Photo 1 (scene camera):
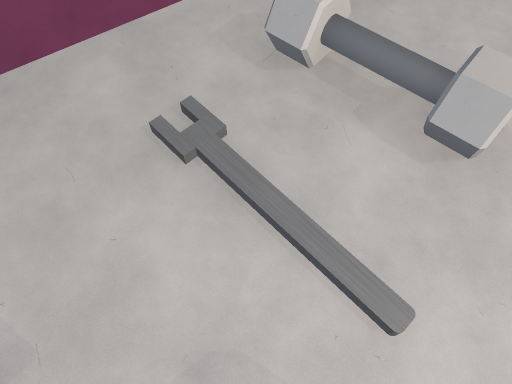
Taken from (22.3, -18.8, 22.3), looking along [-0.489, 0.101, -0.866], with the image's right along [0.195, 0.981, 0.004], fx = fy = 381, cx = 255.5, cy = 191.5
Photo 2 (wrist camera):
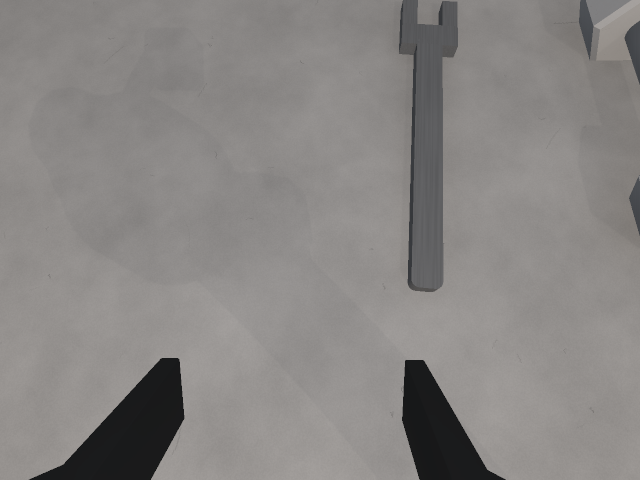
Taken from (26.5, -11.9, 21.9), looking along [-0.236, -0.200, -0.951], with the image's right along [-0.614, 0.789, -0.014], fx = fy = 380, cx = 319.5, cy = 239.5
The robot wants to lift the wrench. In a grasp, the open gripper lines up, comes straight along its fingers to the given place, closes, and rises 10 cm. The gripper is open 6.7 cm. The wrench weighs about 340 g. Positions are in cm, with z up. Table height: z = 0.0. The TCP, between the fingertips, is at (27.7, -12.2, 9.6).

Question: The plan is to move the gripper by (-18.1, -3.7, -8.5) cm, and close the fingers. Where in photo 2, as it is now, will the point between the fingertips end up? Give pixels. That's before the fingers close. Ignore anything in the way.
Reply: (435, 106)

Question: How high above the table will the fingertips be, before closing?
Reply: 1.1 cm

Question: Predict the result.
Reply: It's held firmly, and lifts cleanly.

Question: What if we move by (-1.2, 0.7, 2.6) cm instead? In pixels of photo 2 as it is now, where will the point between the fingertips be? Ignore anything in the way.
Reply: (336, 375)
